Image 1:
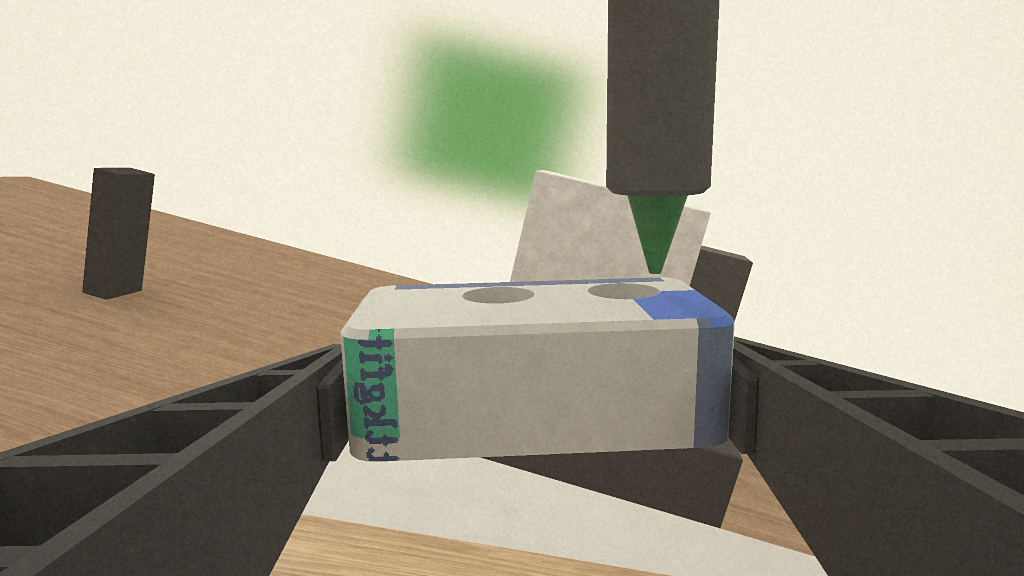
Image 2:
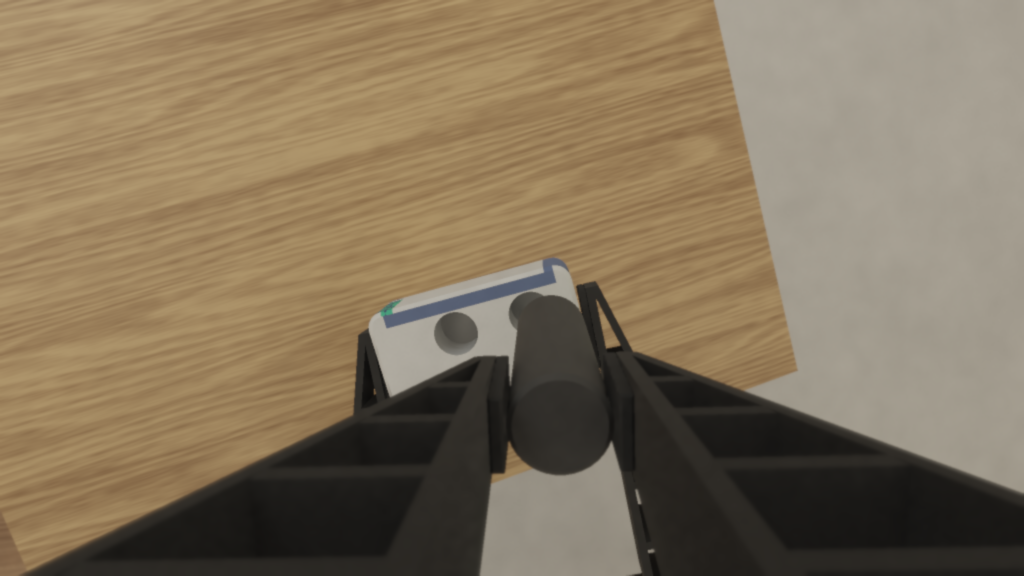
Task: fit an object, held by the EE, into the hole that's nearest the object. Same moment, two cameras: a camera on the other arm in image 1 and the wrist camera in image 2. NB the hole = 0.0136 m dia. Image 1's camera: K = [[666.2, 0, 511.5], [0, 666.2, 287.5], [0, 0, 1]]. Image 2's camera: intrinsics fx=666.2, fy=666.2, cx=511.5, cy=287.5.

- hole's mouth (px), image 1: [623, 290]
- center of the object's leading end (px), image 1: [655, 272]
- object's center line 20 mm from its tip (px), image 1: [658, 163]
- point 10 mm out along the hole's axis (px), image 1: [624, 238]
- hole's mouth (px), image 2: [530, 313]
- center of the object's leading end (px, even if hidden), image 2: [550, 315]
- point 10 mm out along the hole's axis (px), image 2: [530, 320]
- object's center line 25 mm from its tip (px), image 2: [551, 336]
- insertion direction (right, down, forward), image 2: [0.04, -0.16, 0.99]
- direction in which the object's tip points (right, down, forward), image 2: [0.04, -0.18, 0.98]
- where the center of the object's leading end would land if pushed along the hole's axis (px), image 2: [549, 313]
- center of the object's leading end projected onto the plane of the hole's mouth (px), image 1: [654, 291]

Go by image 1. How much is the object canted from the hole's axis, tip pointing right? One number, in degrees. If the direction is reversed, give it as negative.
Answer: 0

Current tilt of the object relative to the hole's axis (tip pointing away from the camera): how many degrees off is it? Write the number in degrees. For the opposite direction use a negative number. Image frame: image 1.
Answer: 1

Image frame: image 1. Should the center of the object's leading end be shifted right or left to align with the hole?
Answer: left

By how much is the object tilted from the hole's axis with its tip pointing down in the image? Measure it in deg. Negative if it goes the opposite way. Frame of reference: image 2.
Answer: -1
